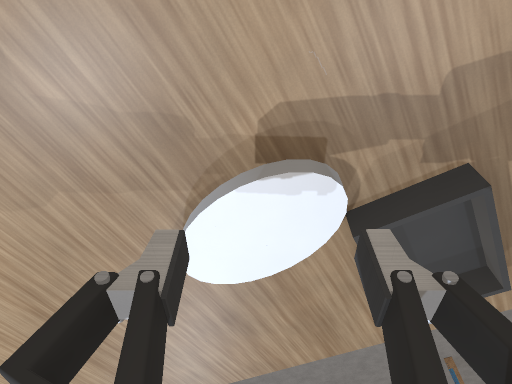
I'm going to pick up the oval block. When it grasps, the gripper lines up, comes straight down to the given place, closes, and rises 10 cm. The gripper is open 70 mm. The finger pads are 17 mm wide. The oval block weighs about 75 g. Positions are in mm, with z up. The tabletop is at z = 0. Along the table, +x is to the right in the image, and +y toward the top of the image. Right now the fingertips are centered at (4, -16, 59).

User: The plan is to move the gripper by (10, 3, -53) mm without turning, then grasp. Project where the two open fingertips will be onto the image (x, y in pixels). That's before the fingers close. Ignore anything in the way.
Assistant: (223, 170) and (353, 170)

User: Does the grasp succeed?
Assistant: No
